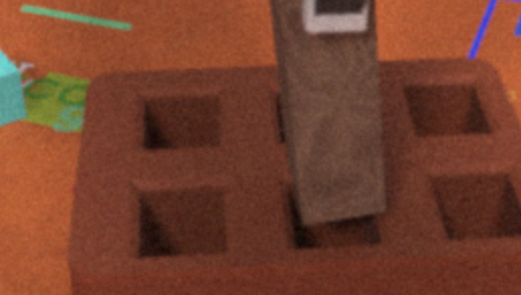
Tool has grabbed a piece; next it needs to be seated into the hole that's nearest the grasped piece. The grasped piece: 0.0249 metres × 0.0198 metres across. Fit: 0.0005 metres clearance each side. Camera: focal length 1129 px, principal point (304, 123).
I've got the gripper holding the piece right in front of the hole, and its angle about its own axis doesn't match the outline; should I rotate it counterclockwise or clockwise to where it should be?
Rotate it 4° clockwise.

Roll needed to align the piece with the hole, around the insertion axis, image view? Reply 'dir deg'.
cw 4

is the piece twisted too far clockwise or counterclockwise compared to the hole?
counterclockwise

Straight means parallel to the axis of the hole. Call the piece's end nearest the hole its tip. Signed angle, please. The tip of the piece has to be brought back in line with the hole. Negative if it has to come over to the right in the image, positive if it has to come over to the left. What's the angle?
5°

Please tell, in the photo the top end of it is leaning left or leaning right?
left

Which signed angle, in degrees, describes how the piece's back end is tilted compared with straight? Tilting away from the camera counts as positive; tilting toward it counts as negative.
-2°

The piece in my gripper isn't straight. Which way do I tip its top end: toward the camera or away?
Away from the camera.
